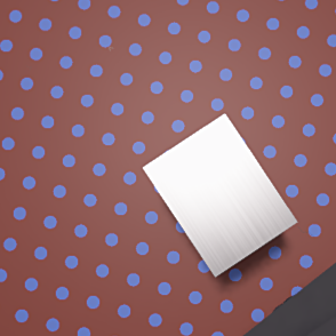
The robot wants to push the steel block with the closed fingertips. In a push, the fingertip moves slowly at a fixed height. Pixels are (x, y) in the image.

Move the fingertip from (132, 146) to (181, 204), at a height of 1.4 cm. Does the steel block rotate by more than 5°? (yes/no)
yes
